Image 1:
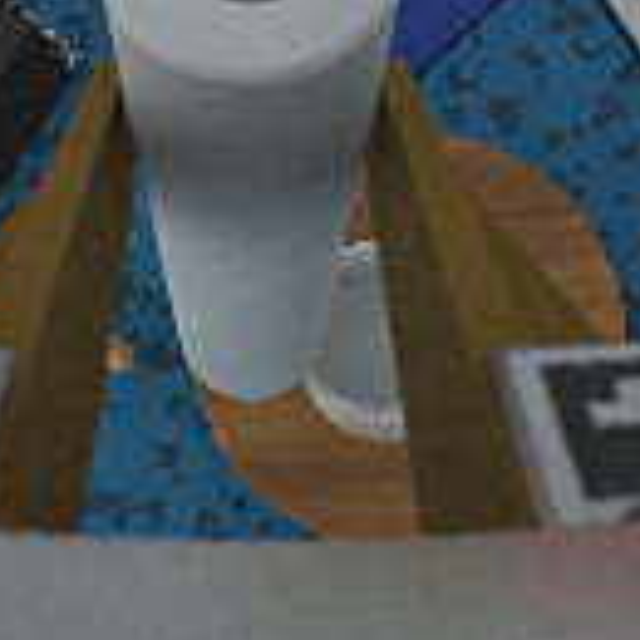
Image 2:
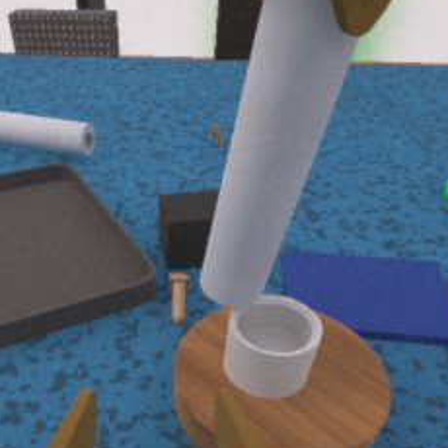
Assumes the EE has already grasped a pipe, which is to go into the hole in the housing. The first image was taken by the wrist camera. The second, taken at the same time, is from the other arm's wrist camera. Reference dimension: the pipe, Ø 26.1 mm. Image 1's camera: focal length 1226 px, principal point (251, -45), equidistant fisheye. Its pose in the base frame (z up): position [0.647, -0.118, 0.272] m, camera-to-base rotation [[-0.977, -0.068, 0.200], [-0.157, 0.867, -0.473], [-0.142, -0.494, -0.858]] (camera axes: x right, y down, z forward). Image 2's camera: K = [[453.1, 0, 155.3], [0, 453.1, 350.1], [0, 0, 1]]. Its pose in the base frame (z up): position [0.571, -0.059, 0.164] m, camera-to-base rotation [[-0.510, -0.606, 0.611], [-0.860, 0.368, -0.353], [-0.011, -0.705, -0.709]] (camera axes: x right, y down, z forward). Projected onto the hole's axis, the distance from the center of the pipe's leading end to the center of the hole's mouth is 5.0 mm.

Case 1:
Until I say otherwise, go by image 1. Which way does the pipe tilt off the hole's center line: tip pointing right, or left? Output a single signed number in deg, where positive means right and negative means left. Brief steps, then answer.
Tip at (251, 331)
50 mm back along its center line: (251, 251)
If it were straight, that would be at (202, 260)
The difference has a component of 47.8 px right
At about 6.75 px/mm, that's 47.8 / 6.75 = 7.1 mm
Its top leans asin(7.1 / 50) = 8° that way, so its tip points left
Answer: -8

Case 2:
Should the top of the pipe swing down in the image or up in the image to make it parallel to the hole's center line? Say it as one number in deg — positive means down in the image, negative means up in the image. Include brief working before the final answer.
Tip at (251, 331)
50 mm back along its center line: (251, 251)
If it were straight, that would be at (202, 260)
The difference has a component of 7.6 px up in the image
At about 6.51 px/mm, that's 7.6 / 6.51 = 1.2 mm
Its top leans asin(1.2 / 50) = 1° that way, so its tip points down in the image
Answer: +1
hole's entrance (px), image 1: (382, 330)
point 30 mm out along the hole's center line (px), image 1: (375, 291)
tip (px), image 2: (231, 284)
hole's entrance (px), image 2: (275, 323)
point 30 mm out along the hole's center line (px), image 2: (290, 257)
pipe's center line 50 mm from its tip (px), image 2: (265, 171)
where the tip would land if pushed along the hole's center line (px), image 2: (229, 294)
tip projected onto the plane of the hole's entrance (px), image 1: (254, 337)

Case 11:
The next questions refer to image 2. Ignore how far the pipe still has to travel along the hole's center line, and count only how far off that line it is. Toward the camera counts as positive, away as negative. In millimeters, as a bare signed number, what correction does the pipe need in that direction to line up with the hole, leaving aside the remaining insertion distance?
13.6
